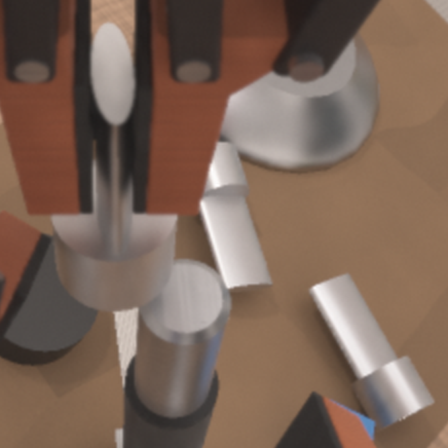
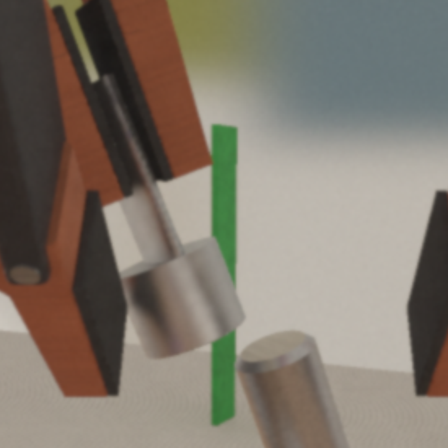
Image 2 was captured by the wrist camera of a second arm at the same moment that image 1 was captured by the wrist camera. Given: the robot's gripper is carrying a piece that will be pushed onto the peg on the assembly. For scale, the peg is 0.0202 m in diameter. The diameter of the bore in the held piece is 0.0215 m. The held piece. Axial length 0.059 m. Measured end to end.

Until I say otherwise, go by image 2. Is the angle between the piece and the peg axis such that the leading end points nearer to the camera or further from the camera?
Nearer
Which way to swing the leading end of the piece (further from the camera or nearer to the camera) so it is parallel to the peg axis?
Further
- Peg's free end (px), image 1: (185, 297)
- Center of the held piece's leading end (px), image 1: (114, 260)
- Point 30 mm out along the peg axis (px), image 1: (195, 234)
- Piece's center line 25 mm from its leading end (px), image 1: (113, 191)
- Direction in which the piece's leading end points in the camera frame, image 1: [0.01, 0.61, 0.79]
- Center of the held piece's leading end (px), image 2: (196, 336)
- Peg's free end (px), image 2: (272, 345)
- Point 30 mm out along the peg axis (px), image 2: (232, 225)
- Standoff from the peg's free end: 8 mm
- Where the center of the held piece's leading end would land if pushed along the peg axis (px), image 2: (208, 367)
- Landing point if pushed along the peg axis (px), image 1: (114, 276)
